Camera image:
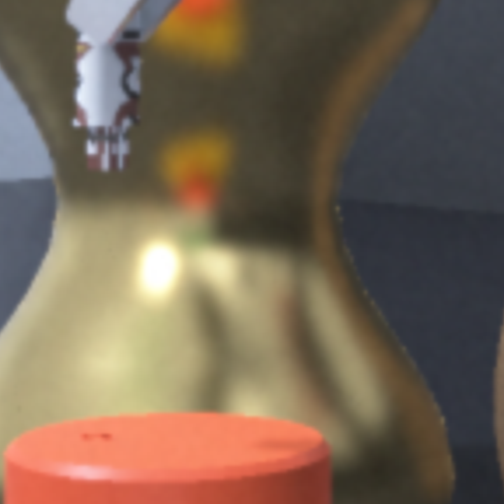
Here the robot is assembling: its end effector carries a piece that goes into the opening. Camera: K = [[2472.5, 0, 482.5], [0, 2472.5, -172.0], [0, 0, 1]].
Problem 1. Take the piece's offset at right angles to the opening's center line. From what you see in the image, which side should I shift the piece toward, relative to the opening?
The left
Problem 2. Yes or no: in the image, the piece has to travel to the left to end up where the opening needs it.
Yes
